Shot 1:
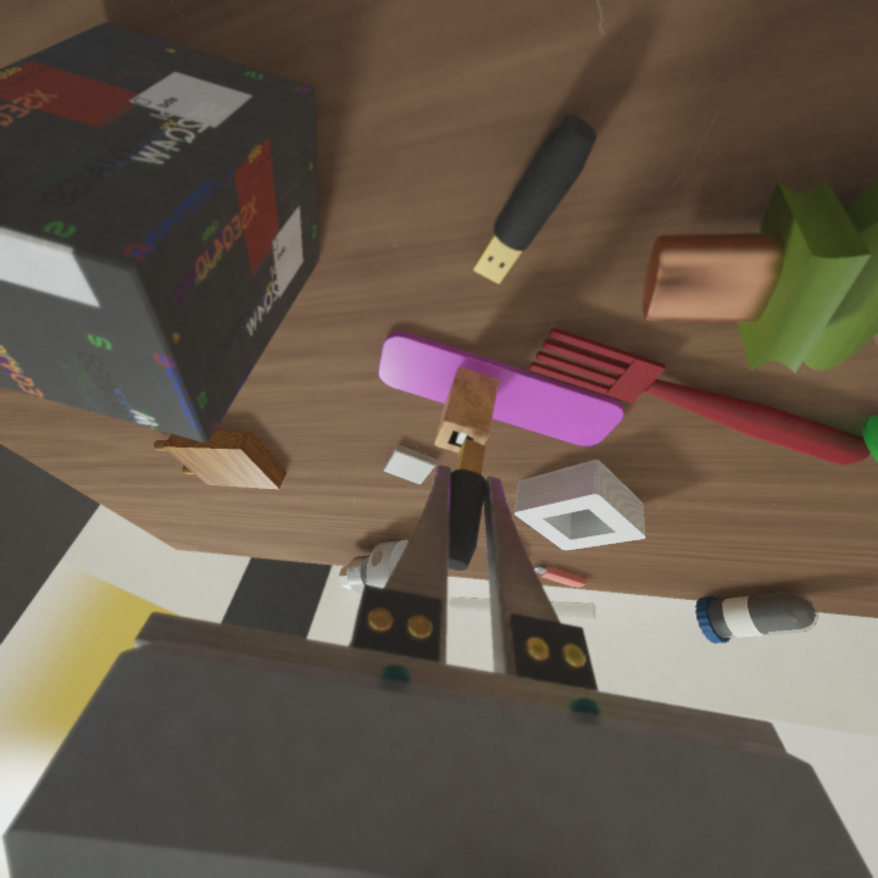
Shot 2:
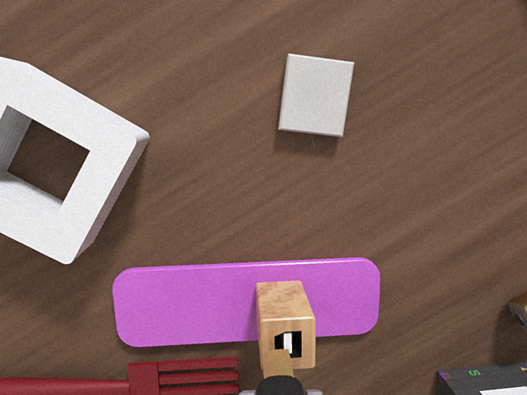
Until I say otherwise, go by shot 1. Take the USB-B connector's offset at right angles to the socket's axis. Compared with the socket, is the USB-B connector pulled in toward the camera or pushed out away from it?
Pulled in
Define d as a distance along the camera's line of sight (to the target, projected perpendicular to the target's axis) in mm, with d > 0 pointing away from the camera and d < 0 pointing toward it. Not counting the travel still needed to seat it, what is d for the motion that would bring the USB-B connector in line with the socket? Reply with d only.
2.2
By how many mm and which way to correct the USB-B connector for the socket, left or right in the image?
4.4 mm left
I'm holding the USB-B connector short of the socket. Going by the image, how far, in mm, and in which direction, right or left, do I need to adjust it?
4.4 mm, left
